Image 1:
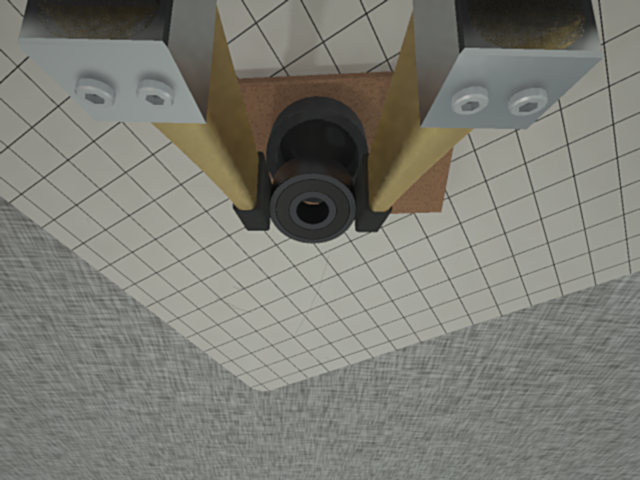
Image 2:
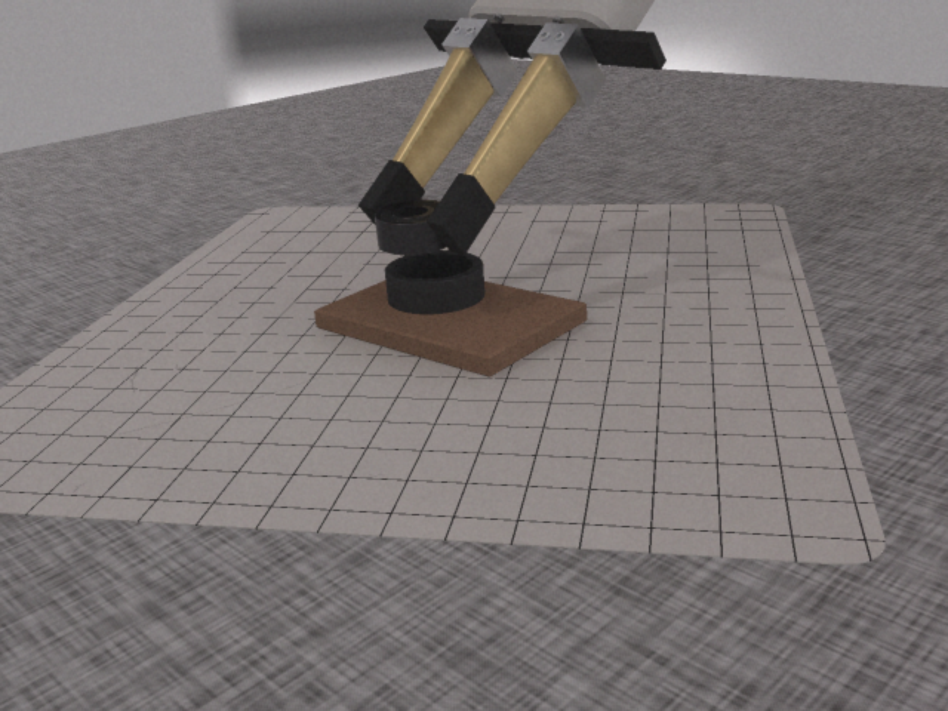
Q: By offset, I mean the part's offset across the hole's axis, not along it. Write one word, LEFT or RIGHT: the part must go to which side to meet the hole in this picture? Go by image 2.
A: RIGHT

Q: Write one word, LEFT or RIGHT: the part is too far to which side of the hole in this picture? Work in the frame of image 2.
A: LEFT

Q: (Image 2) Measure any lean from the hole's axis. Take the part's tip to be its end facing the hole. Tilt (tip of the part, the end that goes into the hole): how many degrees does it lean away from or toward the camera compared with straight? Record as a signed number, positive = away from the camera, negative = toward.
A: 2°

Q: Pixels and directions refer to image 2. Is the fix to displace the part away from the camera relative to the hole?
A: Yes
